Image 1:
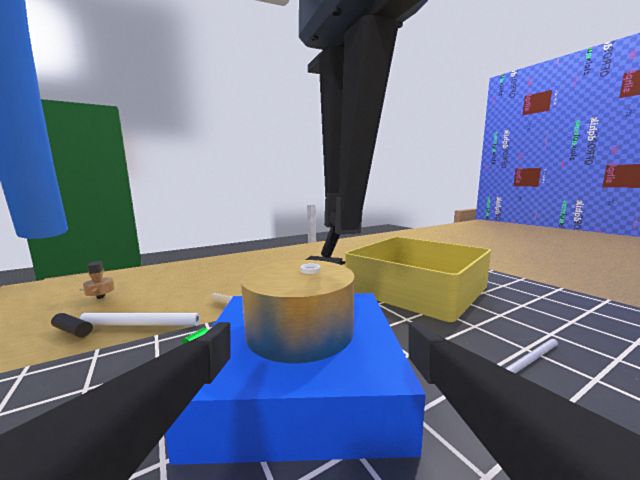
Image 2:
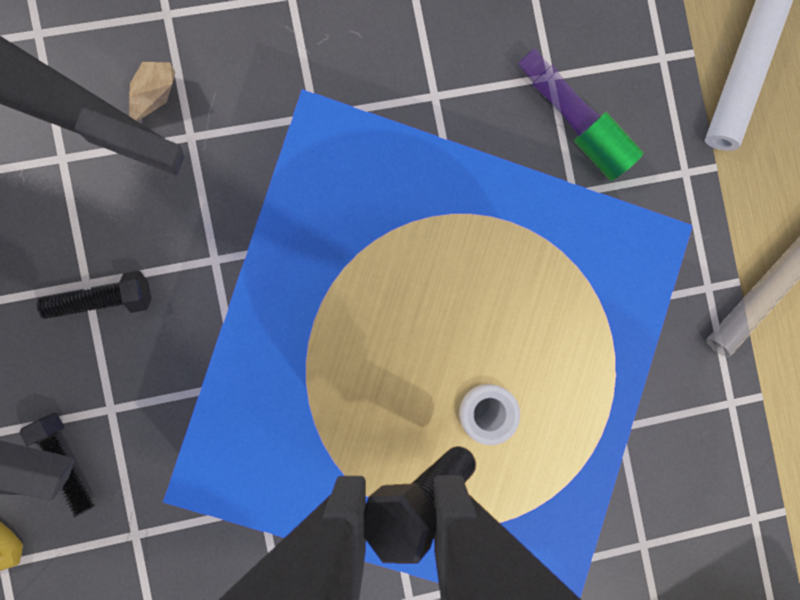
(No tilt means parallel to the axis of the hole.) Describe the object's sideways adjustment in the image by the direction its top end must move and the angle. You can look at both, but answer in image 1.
Left, 17°
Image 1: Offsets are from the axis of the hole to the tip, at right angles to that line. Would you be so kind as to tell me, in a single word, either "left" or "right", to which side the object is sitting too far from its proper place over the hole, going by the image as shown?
right
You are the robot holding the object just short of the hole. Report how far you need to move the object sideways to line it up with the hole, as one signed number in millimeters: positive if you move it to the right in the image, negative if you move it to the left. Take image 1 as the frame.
-11.3 mm
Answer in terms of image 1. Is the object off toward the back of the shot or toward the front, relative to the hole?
Toward the front
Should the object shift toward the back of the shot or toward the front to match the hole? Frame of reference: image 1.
Toward the back
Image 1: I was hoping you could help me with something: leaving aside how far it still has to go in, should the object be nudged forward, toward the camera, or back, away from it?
back
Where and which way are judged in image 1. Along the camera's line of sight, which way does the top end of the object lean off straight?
Toward the camera
